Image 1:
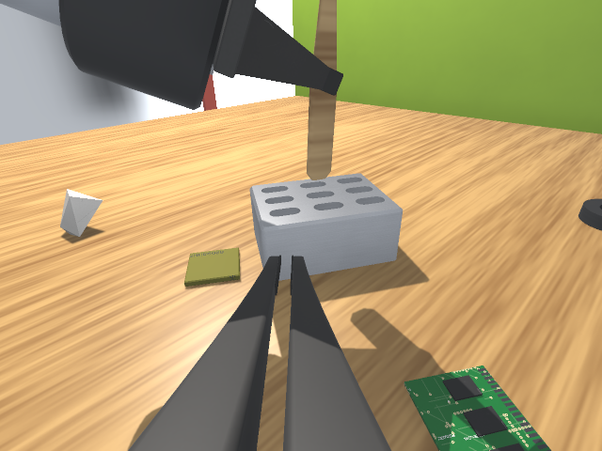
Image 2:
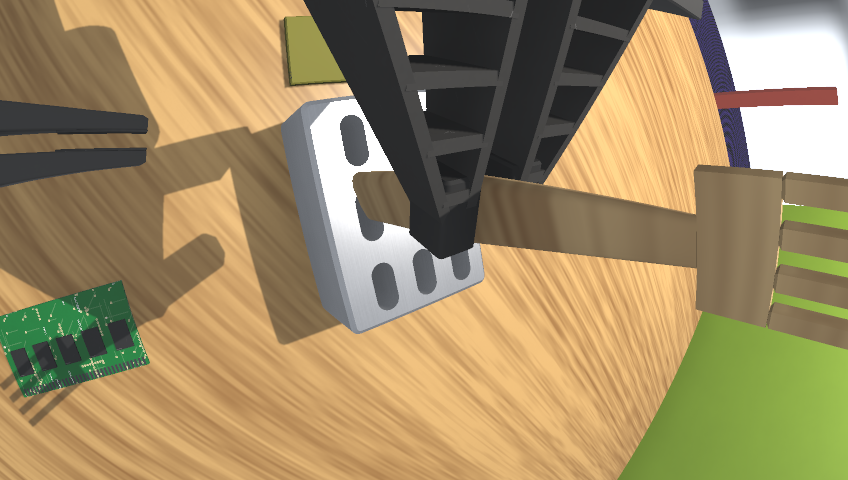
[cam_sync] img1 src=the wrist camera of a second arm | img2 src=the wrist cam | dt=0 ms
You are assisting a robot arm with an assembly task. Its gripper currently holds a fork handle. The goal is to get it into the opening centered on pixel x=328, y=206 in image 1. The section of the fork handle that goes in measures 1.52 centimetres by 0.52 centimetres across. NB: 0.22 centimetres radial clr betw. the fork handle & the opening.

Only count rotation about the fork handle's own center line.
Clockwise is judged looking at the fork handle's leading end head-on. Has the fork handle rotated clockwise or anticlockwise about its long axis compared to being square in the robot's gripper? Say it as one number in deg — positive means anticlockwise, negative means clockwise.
-13.2
